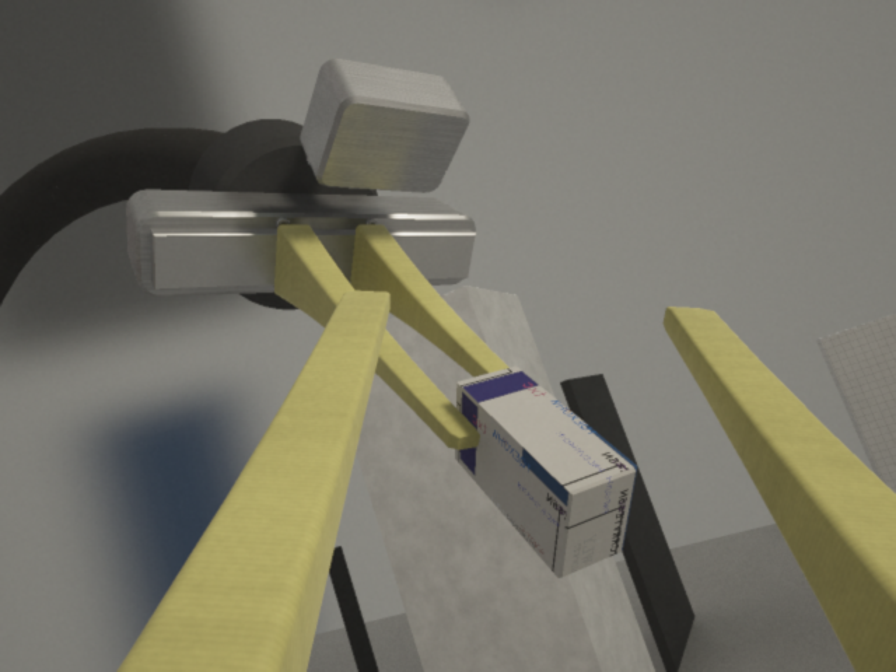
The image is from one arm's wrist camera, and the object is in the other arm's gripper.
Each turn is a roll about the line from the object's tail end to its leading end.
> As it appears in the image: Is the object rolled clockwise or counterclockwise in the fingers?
Counterclockwise
